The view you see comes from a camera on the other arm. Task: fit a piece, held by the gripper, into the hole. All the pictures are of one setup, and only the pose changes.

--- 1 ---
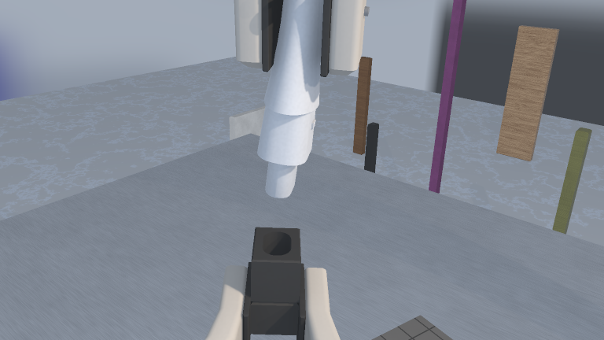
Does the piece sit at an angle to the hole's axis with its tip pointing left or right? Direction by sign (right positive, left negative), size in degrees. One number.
-5

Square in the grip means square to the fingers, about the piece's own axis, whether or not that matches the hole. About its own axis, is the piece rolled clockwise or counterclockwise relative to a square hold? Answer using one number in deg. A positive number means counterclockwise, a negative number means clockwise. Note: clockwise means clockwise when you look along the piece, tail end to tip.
0

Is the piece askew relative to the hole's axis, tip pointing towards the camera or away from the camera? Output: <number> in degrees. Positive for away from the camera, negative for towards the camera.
4
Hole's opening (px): (276, 243)
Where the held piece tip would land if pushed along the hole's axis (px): (278, 232)
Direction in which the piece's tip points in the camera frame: [-0.13, 0.90, 0.42]

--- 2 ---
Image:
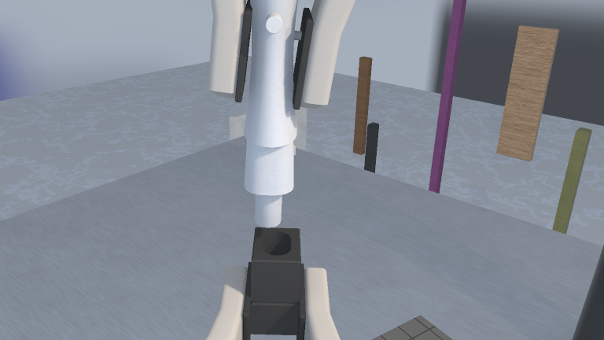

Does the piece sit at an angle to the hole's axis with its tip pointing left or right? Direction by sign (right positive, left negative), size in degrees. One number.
0

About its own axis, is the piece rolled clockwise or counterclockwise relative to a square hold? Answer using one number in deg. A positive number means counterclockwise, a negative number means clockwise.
0

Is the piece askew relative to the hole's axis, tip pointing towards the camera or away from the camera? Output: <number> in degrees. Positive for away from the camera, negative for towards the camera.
2
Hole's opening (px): (276, 243)
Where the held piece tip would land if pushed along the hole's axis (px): (267, 235)
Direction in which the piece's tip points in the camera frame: [-0.05, 0.91, 0.40]
